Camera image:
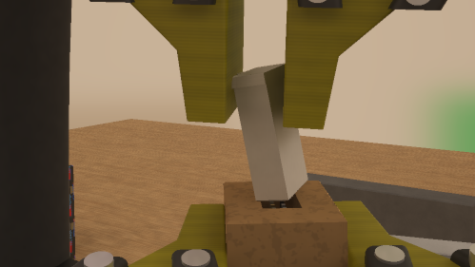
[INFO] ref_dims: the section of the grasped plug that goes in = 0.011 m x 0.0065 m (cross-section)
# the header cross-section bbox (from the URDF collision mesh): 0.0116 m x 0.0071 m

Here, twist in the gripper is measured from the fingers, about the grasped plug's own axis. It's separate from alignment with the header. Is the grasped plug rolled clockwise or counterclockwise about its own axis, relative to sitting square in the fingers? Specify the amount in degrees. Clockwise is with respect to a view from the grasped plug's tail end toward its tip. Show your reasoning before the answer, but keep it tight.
Across its tip, its midline runs from (267, 191) to (299, 190)
Square in the fingers, that would run from (266, 193) to (300, 189)
So it's rolled about 17° clockwise
Answer: 17° clockwise

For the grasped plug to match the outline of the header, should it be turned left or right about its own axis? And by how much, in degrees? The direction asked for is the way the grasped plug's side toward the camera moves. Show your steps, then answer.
Across its tip, its midline runs from (267, 191) to (299, 190)
Matched to the header, that would run from (266, 194) to (299, 187)
So it's rolled about 28° left
Answer: 28° right

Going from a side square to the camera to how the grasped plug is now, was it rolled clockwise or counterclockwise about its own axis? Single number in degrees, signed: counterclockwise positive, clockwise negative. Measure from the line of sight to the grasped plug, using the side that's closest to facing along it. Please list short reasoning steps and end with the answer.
Across its tip, its midline runs from (267, 191) to (299, 190)
Square to the camera, that would run from (266, 194) to (300, 188)
So it's rolled about 24° clockwise
Answer: -24

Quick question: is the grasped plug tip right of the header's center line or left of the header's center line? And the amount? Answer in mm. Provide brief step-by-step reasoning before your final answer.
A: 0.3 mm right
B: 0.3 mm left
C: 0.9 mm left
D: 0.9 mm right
Tip at (283, 191), header at (278, 198)
Gap along the axis ≈ 1.0 mm
Pushed straight in, it lands at (283, 196)
Its miss has a component of 4.6 px right
Scale that way ≈ 5.32 px/mm
Offset = 4.6 / 5.32 = 0.9 mm
Answer: D

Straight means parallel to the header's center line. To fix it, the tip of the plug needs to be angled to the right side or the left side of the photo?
It needs to be angled to the left side.

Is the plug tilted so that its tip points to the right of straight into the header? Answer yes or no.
yes

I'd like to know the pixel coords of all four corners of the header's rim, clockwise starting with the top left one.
(257, 190), (292, 189), (302, 207), (262, 208)

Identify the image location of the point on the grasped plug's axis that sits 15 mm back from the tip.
(268, 114)

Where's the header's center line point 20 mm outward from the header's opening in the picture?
(277, 92)

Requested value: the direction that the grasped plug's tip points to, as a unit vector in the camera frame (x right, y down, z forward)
[0.19, 0.98, 0.05]

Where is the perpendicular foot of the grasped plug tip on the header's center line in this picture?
(278, 193)

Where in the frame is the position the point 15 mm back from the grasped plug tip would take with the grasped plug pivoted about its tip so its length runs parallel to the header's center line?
(282, 112)

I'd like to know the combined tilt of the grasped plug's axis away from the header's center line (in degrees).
10
